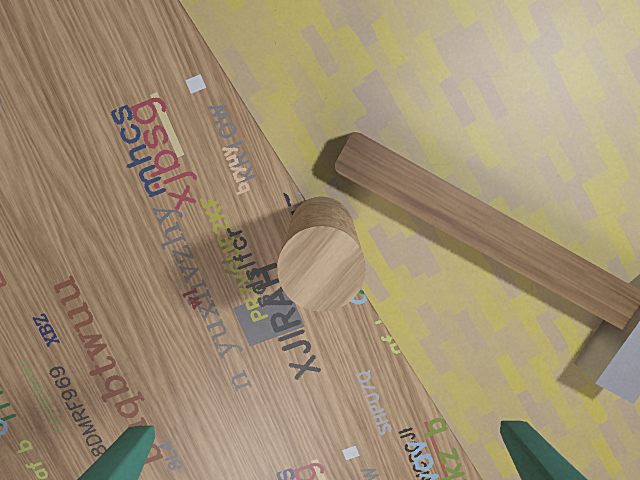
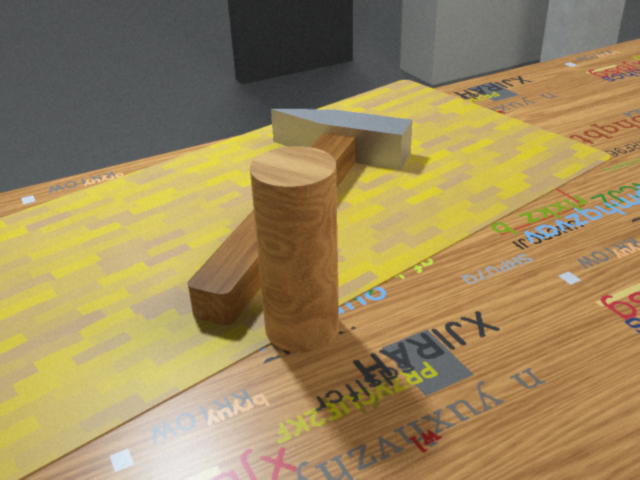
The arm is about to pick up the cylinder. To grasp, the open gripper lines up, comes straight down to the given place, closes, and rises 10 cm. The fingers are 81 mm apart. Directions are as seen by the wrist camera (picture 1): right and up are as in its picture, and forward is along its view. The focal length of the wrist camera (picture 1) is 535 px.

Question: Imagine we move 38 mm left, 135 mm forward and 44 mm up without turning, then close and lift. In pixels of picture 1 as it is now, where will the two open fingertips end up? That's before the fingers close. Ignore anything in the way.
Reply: (161, 242) and (327, 239)

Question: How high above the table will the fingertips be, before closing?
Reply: 64 mm

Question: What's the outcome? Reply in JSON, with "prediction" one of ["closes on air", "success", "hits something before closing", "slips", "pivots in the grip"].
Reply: {"prediction": "hits something before closing"}

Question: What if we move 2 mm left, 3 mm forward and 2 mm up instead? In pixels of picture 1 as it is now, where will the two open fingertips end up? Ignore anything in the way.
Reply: (151, 417) and (488, 413)

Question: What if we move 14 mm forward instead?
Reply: (170, 412) and (482, 408)

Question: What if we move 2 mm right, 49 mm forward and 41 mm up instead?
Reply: (206, 252) and (454, 248)

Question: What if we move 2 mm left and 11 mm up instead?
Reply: (148, 383) and (493, 378)

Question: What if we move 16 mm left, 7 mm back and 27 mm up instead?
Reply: (75, 321) and (439, 315)

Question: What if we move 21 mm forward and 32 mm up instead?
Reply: (178, 288) and (474, 284)
